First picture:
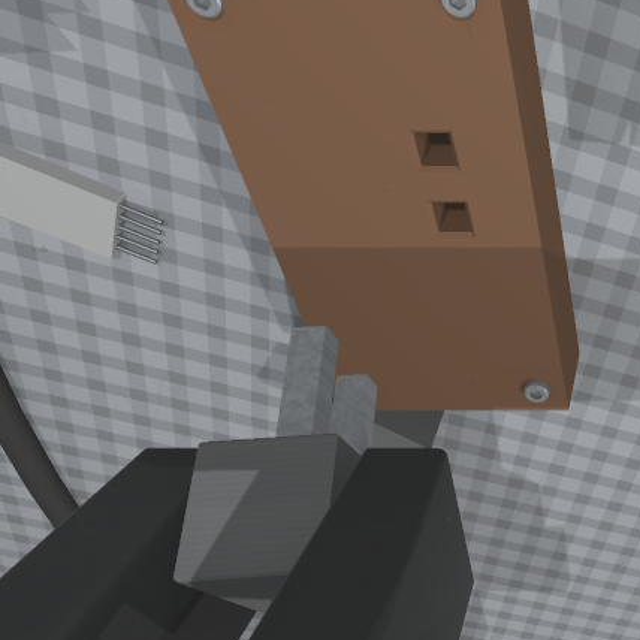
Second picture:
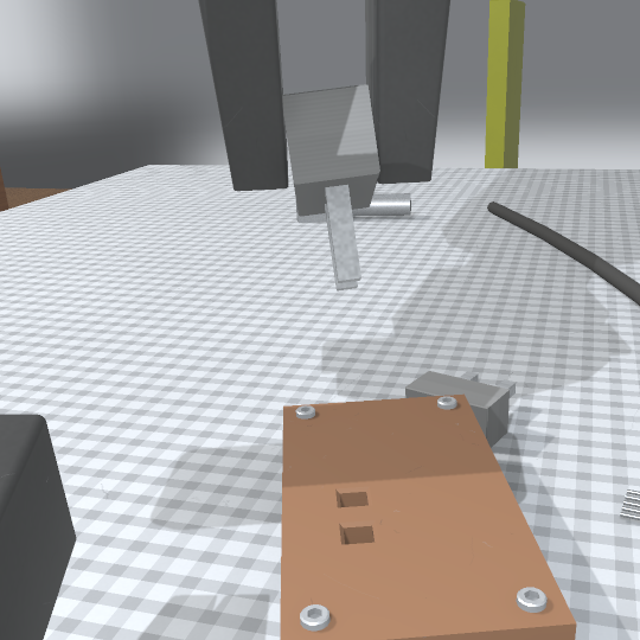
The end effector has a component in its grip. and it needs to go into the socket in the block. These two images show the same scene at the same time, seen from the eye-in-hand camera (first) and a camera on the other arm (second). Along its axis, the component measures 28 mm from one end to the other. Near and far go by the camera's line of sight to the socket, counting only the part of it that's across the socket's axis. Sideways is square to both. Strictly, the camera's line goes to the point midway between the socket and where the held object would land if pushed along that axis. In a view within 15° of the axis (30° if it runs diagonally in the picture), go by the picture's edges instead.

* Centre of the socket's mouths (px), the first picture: (442, 186)
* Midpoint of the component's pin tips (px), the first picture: (337, 359)
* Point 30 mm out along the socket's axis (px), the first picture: (387, 296)
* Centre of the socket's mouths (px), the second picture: (356, 513)
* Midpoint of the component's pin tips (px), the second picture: (348, 284)
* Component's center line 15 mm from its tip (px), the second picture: (335, 194)
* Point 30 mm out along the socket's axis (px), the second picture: (350, 370)
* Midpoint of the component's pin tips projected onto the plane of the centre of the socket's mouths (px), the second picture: (357, 523)
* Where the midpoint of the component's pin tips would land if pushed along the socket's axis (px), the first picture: (437, 168)
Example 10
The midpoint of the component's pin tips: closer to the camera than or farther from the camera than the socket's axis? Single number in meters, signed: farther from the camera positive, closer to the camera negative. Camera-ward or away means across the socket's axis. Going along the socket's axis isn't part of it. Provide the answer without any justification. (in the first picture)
-0.003
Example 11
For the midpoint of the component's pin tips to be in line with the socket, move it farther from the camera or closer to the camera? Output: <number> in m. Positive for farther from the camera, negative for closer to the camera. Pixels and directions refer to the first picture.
0.003
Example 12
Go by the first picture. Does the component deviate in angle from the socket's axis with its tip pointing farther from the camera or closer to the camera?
Closer
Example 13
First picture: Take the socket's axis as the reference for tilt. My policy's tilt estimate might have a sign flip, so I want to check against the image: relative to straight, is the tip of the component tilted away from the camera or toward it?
The tip is tilted toward the camera.
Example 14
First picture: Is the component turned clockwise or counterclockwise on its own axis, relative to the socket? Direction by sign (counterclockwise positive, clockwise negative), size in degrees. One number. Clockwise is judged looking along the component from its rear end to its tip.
0.0
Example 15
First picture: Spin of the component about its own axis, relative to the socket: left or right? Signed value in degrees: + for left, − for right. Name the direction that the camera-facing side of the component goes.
0.0
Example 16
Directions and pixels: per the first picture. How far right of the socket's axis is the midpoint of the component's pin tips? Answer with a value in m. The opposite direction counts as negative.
-0.002
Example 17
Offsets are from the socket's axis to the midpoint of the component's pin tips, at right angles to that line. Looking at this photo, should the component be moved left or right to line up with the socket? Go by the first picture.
It should be moved right.
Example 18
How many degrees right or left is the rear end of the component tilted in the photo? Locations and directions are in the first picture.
16.8° right.
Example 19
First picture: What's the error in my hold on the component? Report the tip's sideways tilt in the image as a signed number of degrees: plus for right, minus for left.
-16.8°
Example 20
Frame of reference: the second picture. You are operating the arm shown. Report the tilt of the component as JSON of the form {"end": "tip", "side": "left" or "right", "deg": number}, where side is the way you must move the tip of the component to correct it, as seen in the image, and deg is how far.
{"end": "tip", "side": "left", "deg": 5.8}
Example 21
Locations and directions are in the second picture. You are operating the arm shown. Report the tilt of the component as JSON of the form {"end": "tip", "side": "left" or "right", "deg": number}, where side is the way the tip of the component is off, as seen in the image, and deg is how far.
{"end": "tip", "side": "right", "deg": 5.8}
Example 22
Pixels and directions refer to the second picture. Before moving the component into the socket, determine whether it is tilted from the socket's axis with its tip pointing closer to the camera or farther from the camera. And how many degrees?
23.0° closer
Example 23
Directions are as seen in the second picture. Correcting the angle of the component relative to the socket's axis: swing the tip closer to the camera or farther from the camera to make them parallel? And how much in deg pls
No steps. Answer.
23.0° farther
